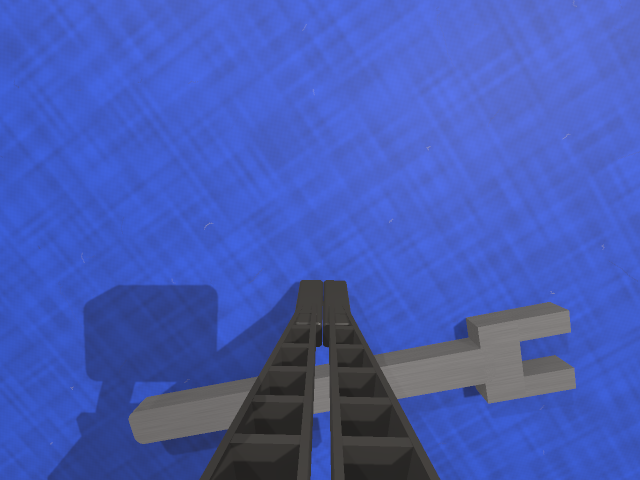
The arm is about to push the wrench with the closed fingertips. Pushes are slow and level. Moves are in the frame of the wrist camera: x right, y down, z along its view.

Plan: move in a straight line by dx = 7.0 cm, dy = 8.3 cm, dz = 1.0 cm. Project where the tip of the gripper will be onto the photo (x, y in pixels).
(462, 450)

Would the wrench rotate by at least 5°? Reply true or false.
true
